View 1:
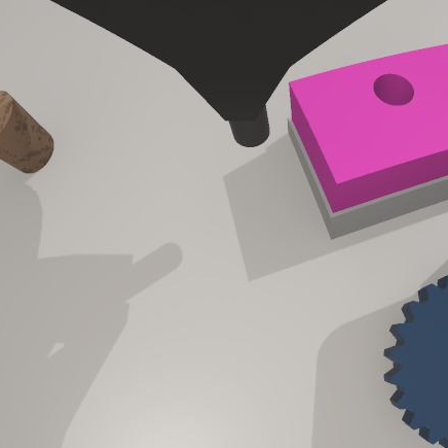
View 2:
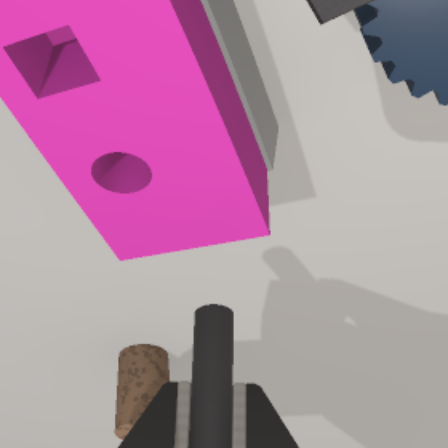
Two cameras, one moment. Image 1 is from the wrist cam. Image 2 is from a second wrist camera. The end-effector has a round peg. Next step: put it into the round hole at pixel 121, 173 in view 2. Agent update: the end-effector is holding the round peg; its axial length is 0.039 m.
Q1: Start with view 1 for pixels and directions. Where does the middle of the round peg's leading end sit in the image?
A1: (251, 131)
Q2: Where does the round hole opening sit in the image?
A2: (393, 89)
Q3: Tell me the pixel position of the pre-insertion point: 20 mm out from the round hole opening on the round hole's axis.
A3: (407, 31)
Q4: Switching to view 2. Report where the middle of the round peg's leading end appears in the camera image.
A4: (214, 314)
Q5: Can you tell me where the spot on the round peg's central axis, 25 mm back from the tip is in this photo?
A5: (210, 432)
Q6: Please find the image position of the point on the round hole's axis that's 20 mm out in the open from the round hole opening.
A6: (107, 273)
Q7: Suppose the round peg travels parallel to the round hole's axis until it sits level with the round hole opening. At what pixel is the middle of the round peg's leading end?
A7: (214, 285)
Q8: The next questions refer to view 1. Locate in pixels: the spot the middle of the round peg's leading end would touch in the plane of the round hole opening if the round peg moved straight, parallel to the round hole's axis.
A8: (255, 147)
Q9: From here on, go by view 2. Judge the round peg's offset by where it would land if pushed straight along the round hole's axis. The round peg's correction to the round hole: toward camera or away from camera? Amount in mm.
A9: Toward camera, 32.5 mm.
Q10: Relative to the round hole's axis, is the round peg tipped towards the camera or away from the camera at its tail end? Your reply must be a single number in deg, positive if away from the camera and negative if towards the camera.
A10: 0
